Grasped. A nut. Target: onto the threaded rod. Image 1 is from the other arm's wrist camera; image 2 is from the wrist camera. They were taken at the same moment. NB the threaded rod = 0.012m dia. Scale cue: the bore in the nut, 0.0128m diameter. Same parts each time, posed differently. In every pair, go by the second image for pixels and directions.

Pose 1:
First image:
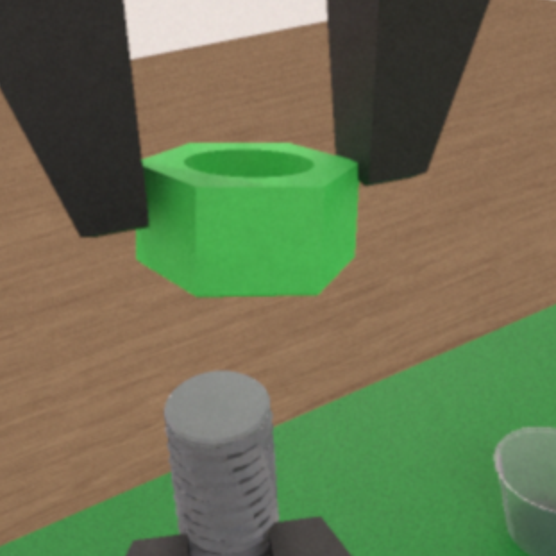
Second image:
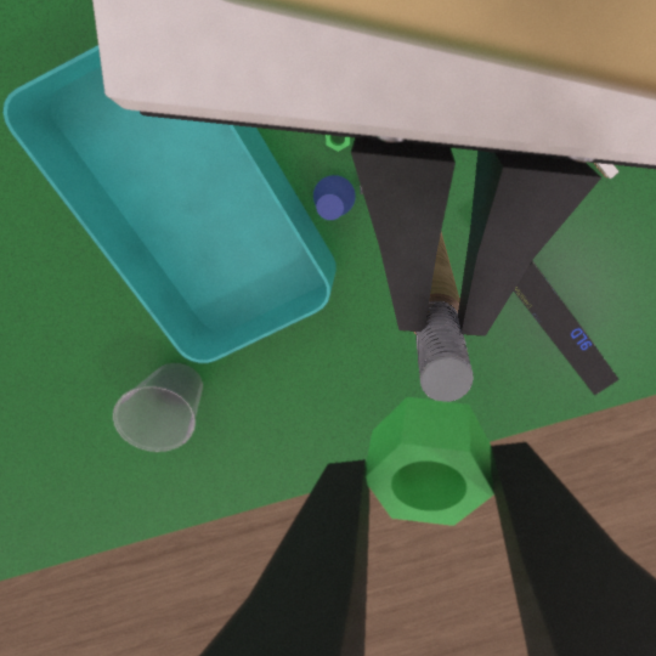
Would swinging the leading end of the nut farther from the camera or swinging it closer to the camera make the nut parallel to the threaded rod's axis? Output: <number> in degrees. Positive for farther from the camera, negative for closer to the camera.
+8.3

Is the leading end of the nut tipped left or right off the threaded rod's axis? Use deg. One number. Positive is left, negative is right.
-8.0

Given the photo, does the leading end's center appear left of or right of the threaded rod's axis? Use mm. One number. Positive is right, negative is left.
-4.5
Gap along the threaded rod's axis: 16.8 mm

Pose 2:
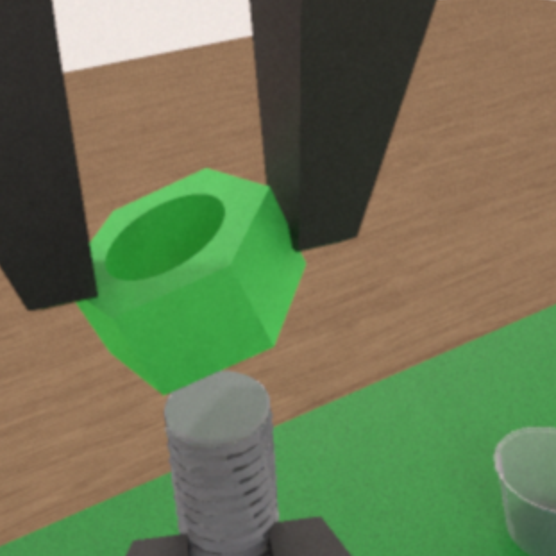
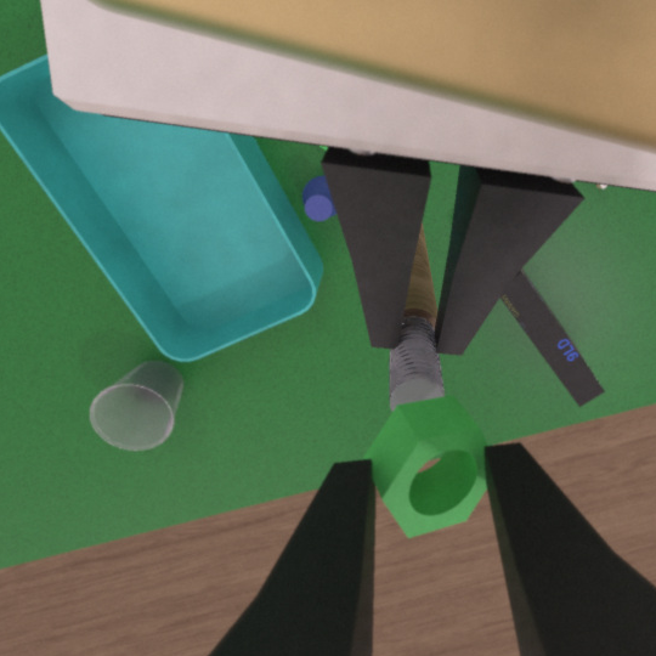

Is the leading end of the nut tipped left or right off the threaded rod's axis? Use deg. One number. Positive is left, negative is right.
+20.4

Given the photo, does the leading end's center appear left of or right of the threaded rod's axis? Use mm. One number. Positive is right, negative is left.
-0.1
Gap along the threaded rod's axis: 11.9 mm
